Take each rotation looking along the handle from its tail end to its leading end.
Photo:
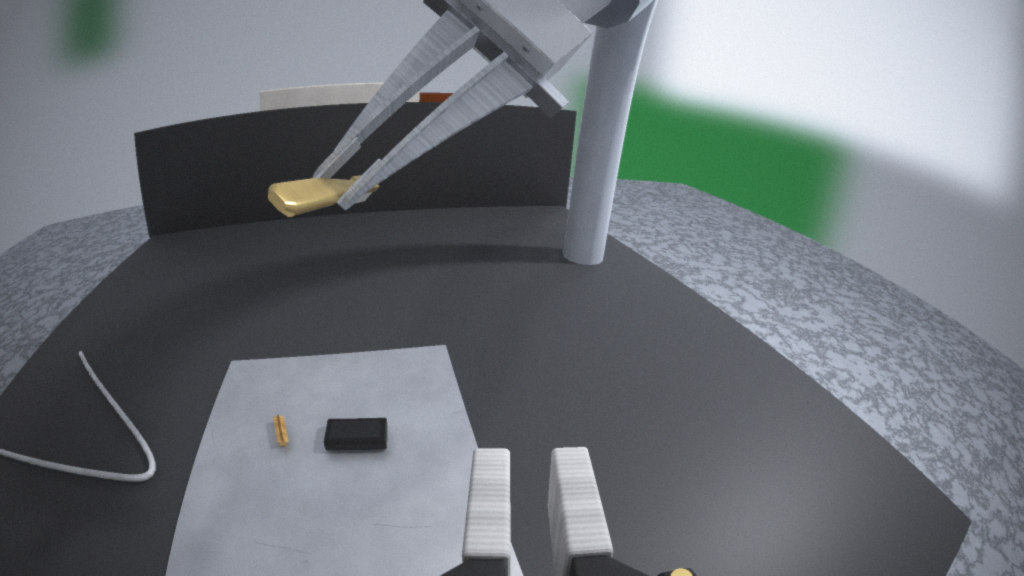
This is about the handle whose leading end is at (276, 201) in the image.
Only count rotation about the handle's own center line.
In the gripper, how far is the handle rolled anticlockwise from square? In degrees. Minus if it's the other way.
0
